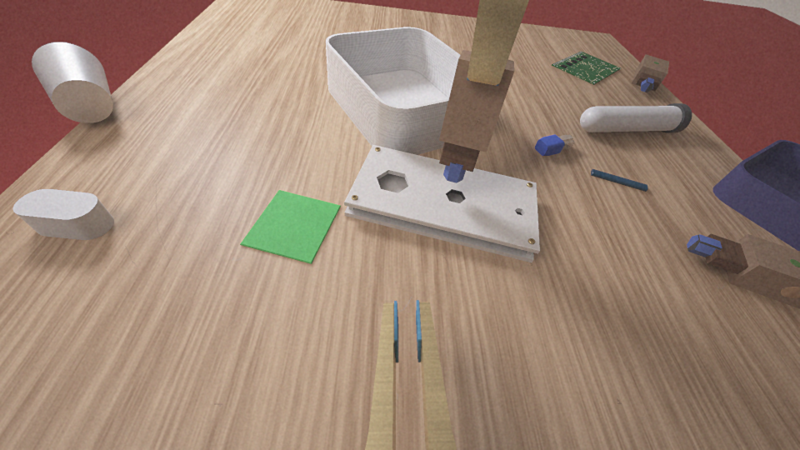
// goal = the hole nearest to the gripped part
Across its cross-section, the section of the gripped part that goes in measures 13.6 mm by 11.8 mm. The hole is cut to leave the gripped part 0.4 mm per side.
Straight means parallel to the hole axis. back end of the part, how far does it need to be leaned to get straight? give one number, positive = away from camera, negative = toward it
-9.0°

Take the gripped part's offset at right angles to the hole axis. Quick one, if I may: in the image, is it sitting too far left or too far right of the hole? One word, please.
left
